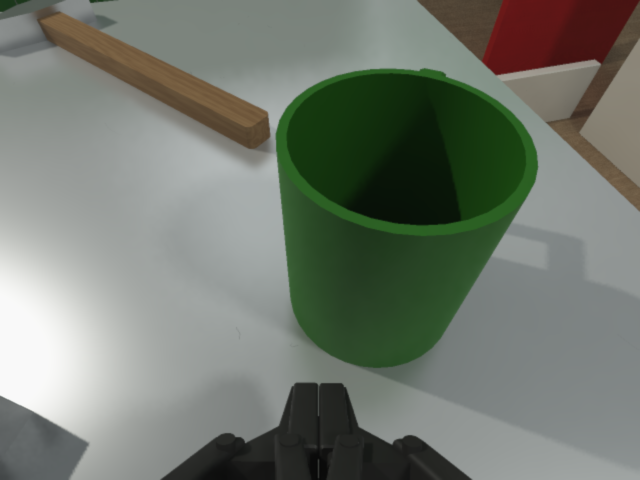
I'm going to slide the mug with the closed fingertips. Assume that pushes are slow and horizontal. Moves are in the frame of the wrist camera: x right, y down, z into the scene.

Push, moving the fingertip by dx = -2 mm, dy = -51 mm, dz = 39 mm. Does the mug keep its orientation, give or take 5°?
No

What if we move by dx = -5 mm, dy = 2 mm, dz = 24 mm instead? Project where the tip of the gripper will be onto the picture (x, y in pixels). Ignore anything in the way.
[306, 390]

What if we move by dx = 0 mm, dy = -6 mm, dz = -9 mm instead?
[318, 408]

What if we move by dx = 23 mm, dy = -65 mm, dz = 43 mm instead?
[373, 218]

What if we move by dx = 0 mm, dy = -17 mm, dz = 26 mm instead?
[318, 341]

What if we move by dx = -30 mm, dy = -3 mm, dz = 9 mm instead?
[230, 393]

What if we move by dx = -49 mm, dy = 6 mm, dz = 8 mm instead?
[174, 420]
